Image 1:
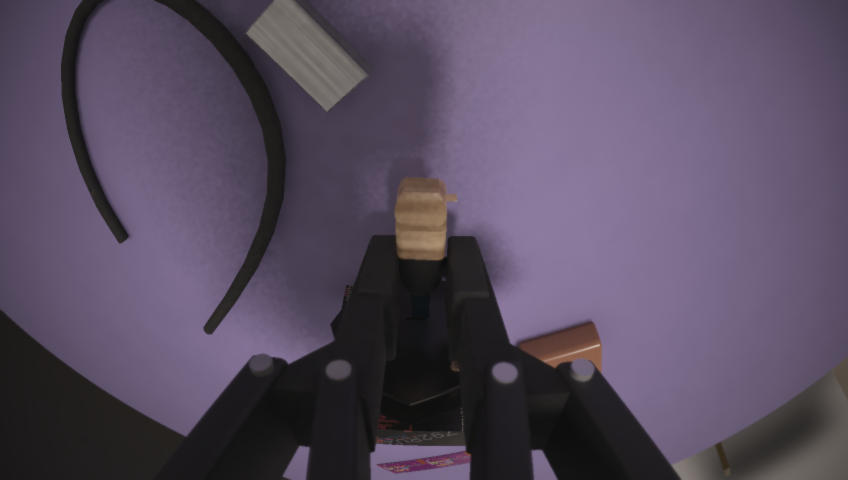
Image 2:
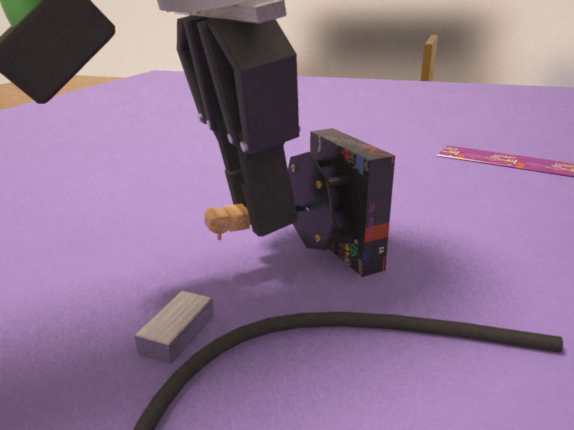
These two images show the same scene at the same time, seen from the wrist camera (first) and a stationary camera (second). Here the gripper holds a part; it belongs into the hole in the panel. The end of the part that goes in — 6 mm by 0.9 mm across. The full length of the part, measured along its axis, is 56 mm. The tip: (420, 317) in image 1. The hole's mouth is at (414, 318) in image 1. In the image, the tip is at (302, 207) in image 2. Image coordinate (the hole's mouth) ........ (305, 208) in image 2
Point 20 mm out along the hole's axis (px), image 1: (416, 279)
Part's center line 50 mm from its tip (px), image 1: (421, 204)
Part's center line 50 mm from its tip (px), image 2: (218, 220)
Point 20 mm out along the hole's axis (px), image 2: (273, 215)
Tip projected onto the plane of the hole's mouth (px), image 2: (304, 207)
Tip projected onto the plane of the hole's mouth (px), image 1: (420, 319)
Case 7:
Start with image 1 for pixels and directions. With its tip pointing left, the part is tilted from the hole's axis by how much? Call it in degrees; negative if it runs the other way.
-1.9
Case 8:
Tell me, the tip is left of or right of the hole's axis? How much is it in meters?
Right, 0.002 m
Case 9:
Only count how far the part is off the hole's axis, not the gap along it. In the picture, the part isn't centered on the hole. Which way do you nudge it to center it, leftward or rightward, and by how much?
Leftward, 2 mm
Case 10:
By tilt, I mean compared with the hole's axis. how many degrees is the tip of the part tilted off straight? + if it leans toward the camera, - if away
-4.7°
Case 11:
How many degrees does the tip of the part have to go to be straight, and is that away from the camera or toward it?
4.7°, toward the camera
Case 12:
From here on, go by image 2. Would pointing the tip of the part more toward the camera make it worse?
No
